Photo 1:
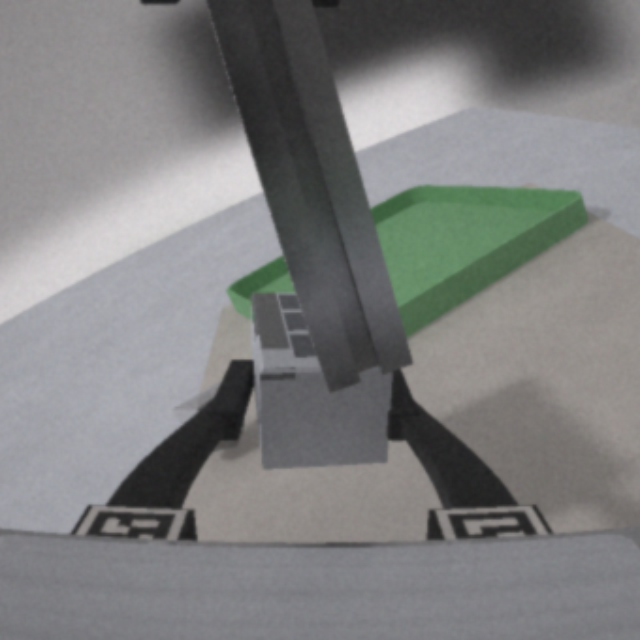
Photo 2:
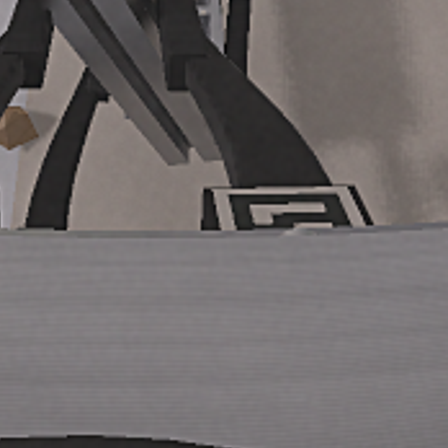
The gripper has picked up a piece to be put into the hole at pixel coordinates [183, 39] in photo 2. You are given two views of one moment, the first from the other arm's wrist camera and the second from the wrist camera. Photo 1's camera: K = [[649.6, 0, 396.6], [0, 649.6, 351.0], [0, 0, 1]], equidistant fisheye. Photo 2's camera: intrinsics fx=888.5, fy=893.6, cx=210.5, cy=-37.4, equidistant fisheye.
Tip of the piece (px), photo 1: (363, 363)
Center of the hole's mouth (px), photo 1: (327, 344)
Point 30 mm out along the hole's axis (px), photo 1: (331, 212)
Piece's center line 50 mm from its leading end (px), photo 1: (280, 87)
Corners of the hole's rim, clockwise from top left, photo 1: (288, 334), (356, 332), (369, 355), (295, 357)
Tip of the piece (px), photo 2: (195, 135)
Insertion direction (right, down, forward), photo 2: [-0.10, 0.53, 0.84]
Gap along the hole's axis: 7 mm
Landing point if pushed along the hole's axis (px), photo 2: (193, 145)
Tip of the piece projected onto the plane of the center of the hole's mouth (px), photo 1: (362, 399)
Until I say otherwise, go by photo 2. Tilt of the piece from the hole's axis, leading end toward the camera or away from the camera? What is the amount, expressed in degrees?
Away, 3.8°
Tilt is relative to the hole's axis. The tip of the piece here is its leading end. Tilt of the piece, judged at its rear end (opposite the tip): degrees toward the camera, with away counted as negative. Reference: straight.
3.8°
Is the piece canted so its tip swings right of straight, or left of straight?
Right
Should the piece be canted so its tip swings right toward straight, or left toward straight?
Left
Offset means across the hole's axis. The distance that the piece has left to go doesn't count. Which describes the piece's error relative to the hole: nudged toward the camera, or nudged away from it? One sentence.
It's nudged toward the camera.
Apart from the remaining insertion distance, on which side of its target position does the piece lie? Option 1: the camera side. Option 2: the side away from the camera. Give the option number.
1
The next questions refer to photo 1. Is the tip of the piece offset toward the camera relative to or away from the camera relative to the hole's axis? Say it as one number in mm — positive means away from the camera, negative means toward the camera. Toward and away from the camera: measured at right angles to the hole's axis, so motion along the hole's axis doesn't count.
-31
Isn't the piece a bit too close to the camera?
Yes
